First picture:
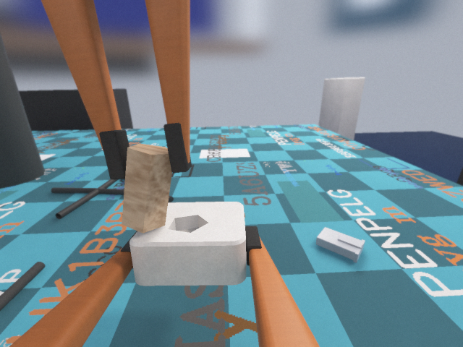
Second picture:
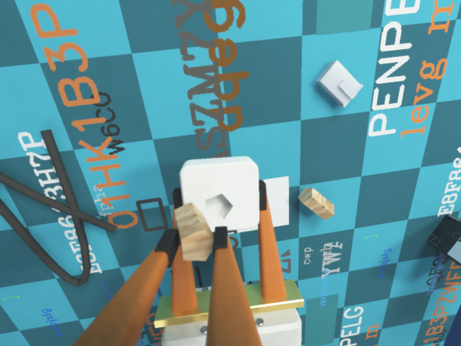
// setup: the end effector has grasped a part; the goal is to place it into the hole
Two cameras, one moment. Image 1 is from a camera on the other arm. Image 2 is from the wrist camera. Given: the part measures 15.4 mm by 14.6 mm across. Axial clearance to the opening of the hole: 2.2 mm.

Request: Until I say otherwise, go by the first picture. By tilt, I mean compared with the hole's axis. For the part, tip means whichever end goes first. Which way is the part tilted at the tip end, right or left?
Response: Left

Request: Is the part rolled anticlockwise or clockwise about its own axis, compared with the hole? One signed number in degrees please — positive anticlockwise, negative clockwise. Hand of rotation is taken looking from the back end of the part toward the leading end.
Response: 0.0

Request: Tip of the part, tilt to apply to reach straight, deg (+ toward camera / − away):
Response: 6.3°

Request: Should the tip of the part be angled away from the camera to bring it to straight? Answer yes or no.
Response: no
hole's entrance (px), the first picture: (188, 223)
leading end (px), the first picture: (144, 221)
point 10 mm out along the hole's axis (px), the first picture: (186, 199)
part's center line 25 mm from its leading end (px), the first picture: (150, 160)
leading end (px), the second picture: (187, 215)
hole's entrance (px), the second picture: (218, 207)
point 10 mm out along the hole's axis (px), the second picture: (219, 215)
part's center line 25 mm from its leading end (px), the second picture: (196, 241)
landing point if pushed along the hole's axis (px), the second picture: (188, 214)
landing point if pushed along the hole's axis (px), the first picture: (145, 226)

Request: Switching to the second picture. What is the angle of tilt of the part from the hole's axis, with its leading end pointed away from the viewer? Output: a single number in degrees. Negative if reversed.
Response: -0.3

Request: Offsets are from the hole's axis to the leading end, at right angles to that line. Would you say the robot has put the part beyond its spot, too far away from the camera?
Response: Yes

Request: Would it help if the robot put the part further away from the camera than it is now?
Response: No
